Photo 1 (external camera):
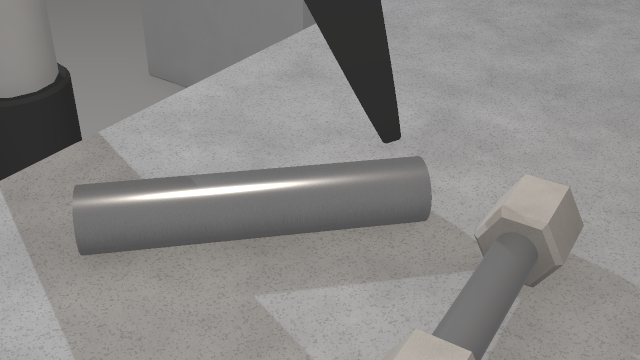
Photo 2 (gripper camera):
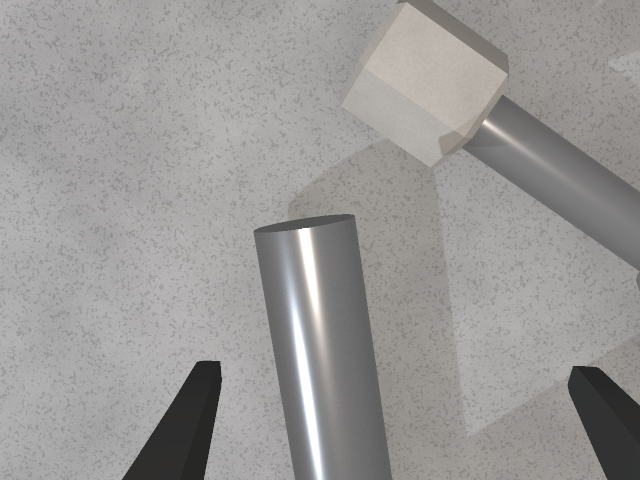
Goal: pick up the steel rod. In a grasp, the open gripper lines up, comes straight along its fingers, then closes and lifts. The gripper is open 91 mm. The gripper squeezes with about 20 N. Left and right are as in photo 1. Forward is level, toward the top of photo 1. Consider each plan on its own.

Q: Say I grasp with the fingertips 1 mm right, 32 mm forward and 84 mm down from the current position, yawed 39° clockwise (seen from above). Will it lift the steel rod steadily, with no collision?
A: No

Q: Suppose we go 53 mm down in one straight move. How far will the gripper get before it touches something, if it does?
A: All the way
